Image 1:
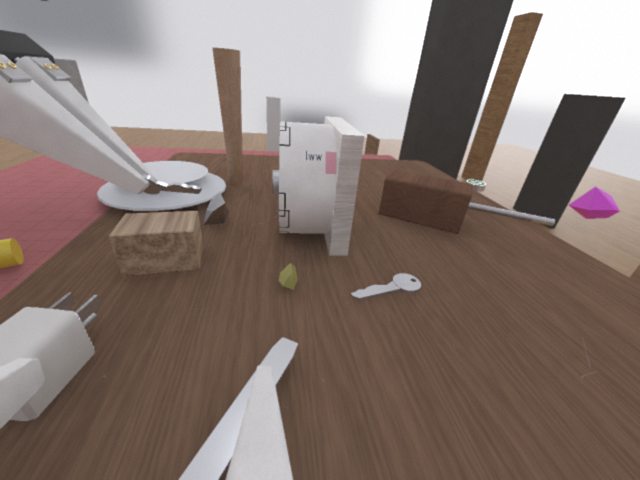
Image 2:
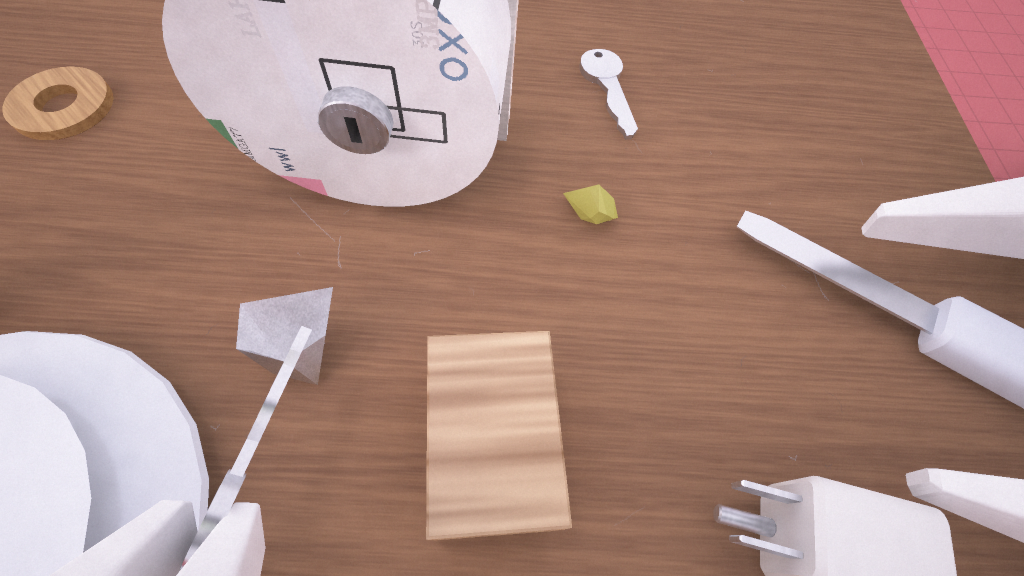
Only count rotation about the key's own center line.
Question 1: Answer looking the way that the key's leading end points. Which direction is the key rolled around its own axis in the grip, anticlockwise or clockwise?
clockwise
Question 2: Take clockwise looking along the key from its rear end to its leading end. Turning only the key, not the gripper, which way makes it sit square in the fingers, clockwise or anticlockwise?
anticlockwise
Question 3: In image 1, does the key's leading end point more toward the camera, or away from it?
toward
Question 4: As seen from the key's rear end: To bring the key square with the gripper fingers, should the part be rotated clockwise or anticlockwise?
anticlockwise
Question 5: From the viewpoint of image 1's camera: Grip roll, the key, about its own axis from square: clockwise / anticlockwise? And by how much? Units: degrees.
anticlockwise, 24.3 degrees
